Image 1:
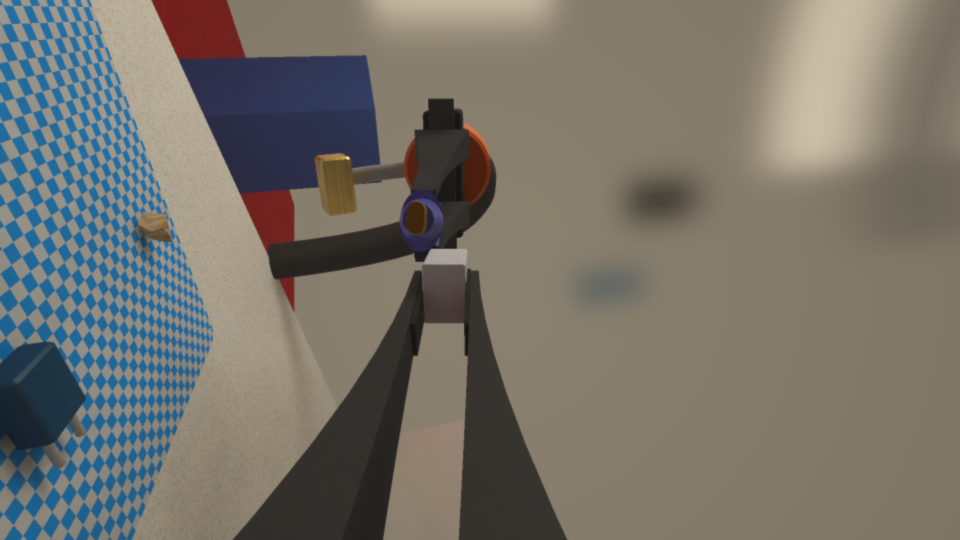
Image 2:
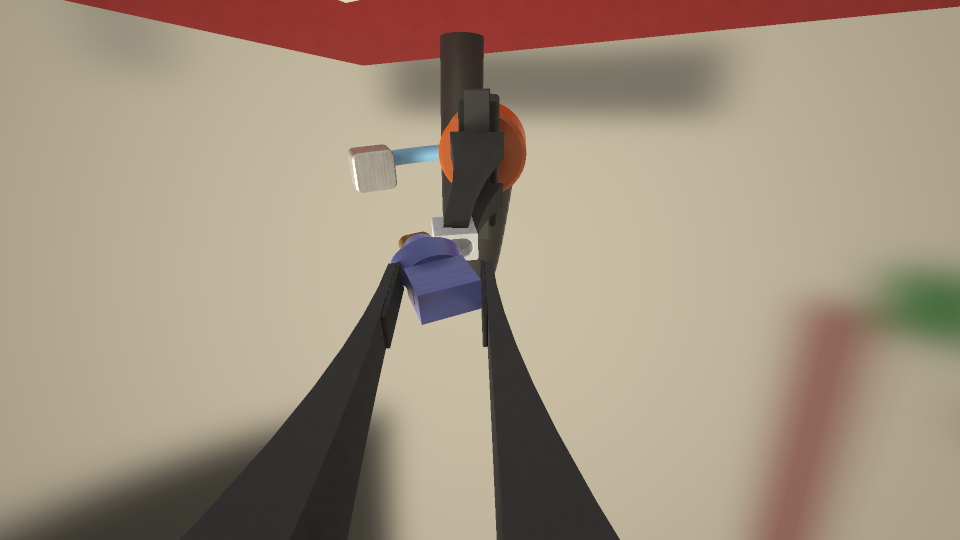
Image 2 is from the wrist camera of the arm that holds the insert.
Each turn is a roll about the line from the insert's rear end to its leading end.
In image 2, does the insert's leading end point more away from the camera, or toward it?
away
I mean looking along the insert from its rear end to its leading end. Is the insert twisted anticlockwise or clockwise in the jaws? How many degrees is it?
anticlockwise, 3°
